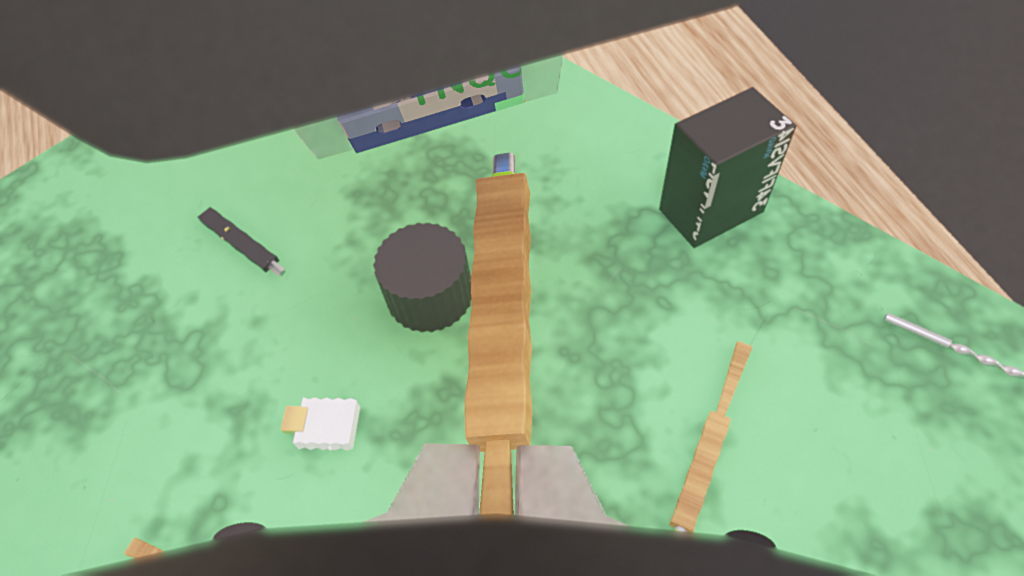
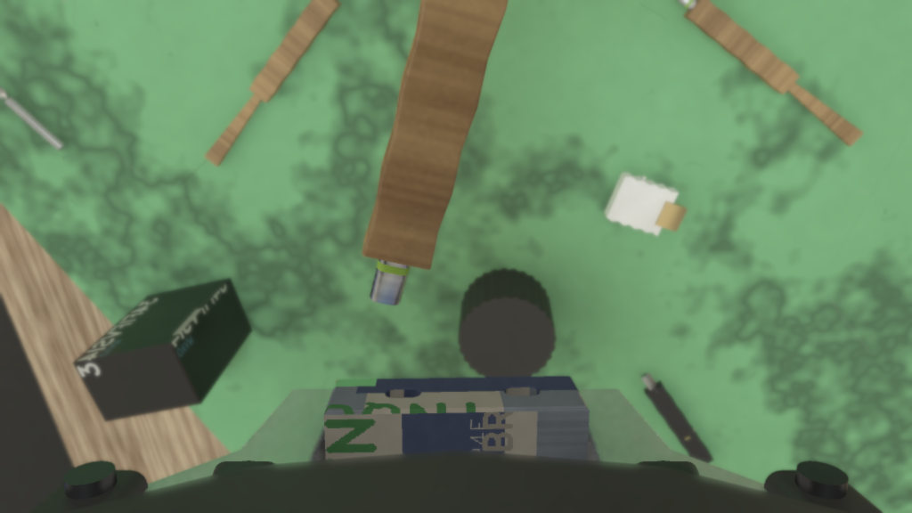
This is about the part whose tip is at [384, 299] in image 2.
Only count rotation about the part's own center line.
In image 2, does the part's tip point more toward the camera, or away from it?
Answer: Away

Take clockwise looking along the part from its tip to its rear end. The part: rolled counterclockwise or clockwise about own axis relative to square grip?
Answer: Clockwise

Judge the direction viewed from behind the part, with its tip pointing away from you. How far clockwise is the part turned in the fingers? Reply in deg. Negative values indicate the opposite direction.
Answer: -12
